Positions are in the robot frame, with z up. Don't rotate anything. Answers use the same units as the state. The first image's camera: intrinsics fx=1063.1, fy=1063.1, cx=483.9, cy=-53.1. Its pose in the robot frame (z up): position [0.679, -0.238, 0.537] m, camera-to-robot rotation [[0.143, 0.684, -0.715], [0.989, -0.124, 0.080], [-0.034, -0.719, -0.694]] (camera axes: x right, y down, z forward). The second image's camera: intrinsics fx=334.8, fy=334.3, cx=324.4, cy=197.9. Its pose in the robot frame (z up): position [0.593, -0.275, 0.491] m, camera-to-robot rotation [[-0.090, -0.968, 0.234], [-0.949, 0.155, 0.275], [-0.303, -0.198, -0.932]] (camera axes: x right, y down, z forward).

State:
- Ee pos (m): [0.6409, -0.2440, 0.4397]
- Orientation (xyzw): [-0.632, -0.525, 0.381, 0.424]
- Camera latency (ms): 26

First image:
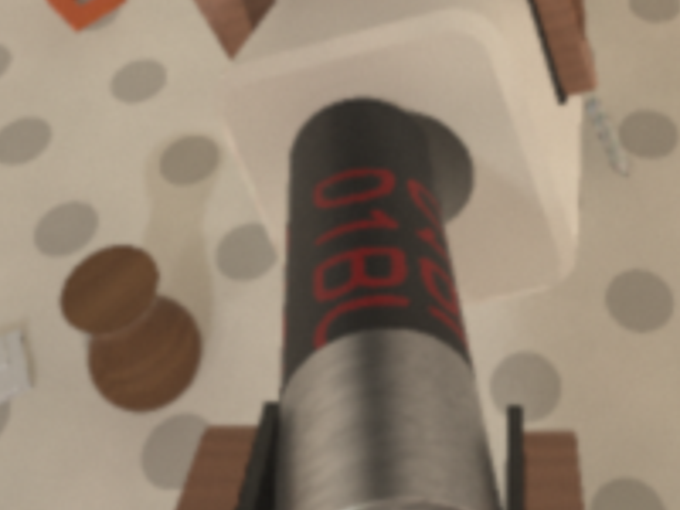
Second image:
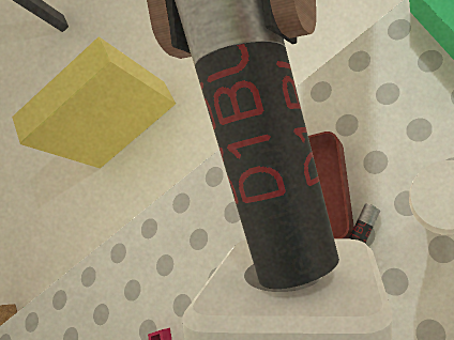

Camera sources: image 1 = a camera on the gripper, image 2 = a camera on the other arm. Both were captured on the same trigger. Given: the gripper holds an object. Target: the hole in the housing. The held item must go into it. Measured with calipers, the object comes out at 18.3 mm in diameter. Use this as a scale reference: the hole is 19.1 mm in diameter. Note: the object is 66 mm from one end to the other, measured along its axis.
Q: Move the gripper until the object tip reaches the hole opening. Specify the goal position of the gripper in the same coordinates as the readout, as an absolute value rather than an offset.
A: [0.6411, -0.2384, 0.4353]
